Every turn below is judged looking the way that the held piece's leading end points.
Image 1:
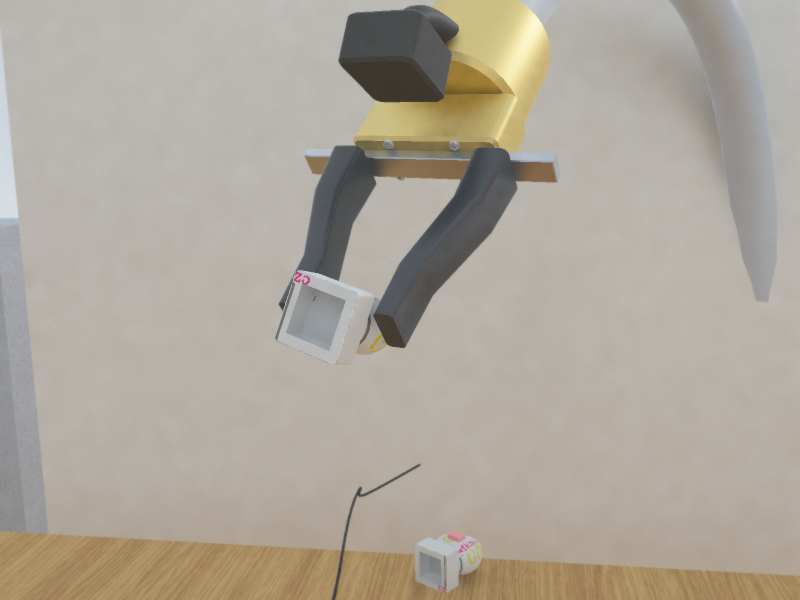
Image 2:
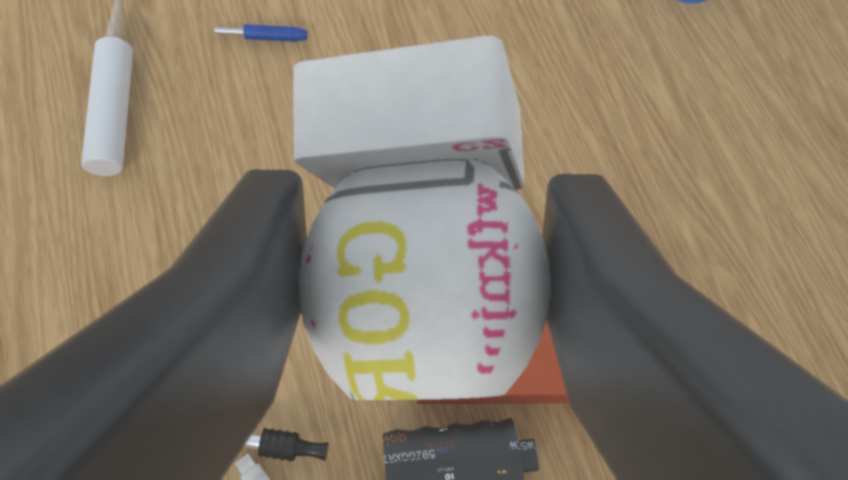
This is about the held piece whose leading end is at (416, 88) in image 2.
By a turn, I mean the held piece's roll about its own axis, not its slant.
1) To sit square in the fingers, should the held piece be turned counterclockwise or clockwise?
clockwise
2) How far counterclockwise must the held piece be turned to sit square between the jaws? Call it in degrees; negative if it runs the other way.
-13
